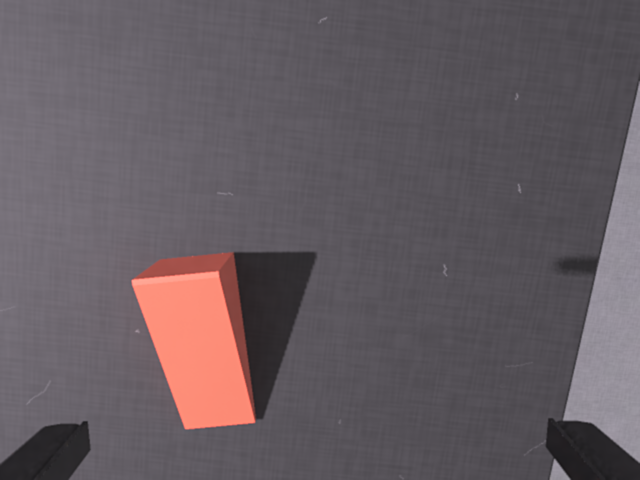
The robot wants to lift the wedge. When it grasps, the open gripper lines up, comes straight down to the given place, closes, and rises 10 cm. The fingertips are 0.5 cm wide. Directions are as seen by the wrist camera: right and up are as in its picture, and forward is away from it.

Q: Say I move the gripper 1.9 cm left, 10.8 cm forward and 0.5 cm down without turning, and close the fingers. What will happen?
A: A finger hits the wedge on the way in.
